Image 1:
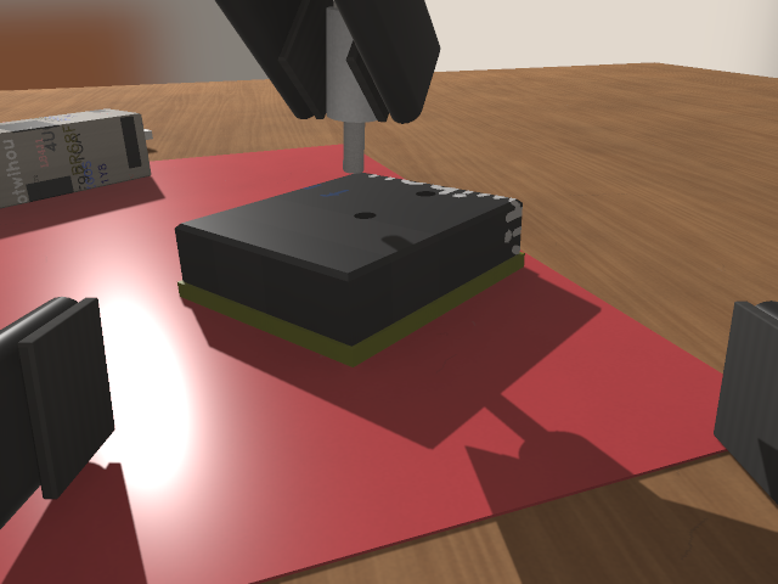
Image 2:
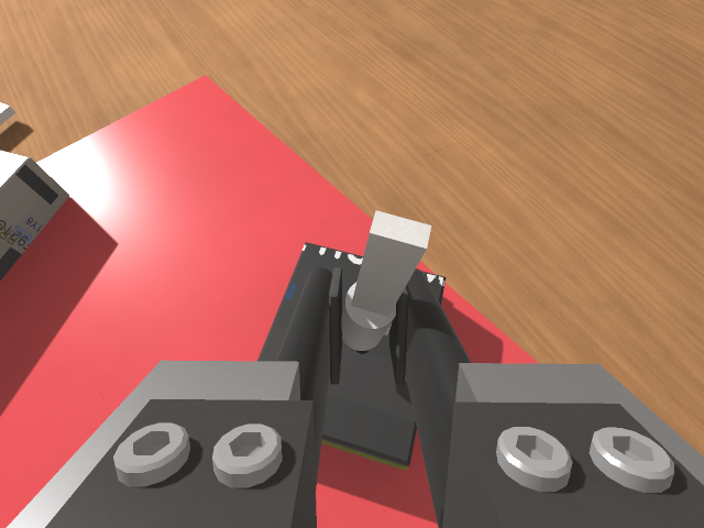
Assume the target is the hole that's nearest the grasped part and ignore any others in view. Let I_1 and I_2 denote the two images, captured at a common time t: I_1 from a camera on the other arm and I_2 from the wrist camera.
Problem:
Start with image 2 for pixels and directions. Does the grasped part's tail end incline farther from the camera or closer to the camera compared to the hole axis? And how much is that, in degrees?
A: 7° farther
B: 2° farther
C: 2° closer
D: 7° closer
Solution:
C
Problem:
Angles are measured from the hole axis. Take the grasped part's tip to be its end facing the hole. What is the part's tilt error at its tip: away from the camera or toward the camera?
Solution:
The tip is off by 2° away from the camera.
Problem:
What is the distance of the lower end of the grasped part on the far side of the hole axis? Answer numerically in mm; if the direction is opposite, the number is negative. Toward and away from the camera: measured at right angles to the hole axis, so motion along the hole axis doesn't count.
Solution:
-1
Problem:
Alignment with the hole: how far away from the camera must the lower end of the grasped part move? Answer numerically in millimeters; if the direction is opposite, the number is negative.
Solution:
1
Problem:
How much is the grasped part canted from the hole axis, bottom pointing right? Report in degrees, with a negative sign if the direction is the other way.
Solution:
-5
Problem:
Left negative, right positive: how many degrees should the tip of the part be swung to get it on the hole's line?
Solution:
5°
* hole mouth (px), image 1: (365, 215)
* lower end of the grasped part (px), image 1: (353, 170)
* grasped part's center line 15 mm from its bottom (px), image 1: (354, 108)
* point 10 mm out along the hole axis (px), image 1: (363, 176)
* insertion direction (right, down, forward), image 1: [0.02, 0.92, 0.40]
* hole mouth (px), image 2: (362, 346)
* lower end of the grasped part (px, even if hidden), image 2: (356, 340)
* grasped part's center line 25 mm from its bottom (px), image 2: (366, 317)
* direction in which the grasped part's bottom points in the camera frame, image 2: [-0.09, 0.43, 0.90]
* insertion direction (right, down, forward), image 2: [0.00, 0.47, 0.88]
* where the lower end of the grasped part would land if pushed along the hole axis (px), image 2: (356, 349)
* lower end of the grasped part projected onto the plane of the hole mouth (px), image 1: (355, 216)
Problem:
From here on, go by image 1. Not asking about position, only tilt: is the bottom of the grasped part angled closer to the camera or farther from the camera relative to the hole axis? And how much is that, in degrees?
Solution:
5° farther
